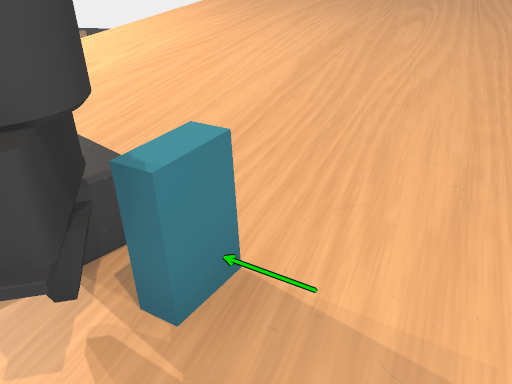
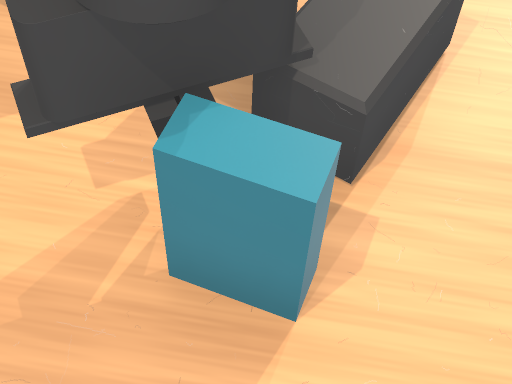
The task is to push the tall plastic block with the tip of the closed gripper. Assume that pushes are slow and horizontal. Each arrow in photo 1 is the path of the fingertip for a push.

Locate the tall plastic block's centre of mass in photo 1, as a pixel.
(184, 221)
